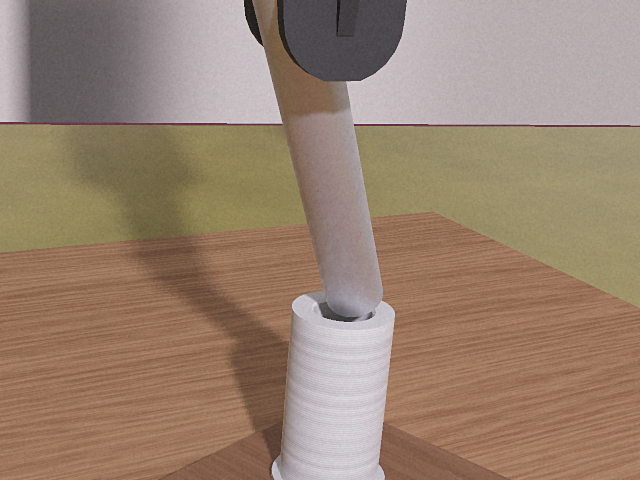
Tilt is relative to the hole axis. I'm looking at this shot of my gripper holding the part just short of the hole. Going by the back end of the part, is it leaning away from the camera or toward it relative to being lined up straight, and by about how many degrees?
Toward the camera, 31°
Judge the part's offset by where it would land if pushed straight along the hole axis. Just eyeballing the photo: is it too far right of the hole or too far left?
It's too far right.
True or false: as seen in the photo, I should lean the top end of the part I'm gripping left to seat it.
False
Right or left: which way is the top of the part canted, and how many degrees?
Left, 11 degrees
